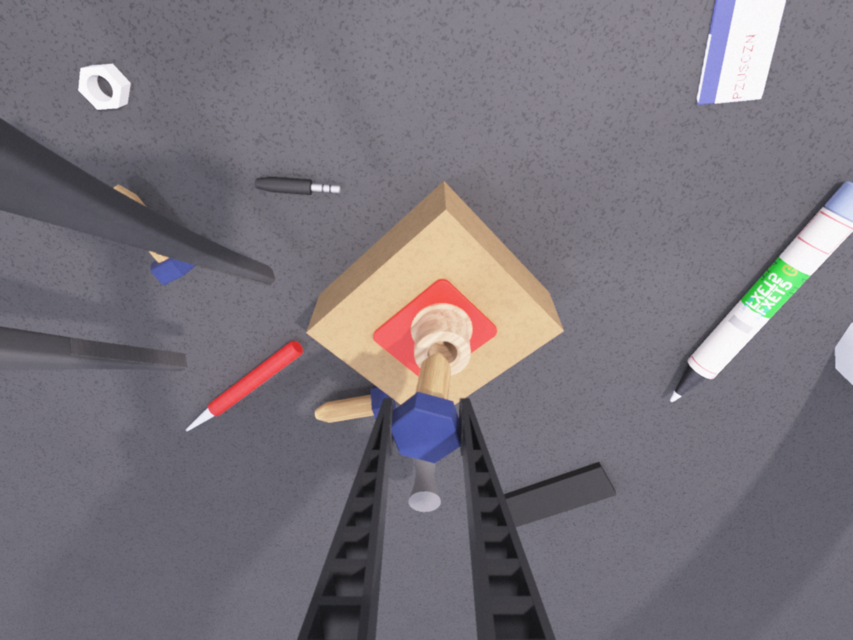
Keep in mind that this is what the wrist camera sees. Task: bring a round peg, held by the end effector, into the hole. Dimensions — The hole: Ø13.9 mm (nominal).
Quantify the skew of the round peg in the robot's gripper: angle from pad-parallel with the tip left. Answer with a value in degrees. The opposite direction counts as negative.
-6

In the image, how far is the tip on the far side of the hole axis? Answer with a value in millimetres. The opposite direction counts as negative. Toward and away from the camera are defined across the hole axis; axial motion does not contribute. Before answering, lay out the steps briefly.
Tip at (437, 358), hole at (442, 355)
Gap along the axis ≈ 11.7 mm
Pushed straight in, it lands at (437, 342)
Its miss has a component of 13.0 px towards the camera
Scale that way ≈ 1.79 px/mm
Offset = 13.0 / 1.79 = 7.3 mm
=> -7.3

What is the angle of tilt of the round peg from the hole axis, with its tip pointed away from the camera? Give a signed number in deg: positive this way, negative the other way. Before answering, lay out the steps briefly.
If it were straight, the round peg would be seen about 38° from end-on
It's seen about 34° from end-on
Its back end leans 38 - 34 = 4° towards the camera, so its tip points away from the camera
=> 4

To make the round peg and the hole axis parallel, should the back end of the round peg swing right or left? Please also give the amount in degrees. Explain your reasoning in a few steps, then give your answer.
Tip at (437, 358)
30 mm back along its center line: (430, 403)
If it were straight, that would be at (438, 408)
The difference has a component of 8.1 px left
At about 2.67 px/mm, that's 8.1 / 2.67 = 3.0 mm
Its back end leans asin(3.0 / 30) = 6° that way, so its tip points right
=> Right, 6 degrees
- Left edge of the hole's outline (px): (427, 355)
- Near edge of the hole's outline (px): (442, 342)
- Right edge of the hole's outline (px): (457, 354)
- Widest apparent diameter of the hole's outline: 31 px
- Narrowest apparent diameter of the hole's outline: 24 px
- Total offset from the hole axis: 7.6 mm
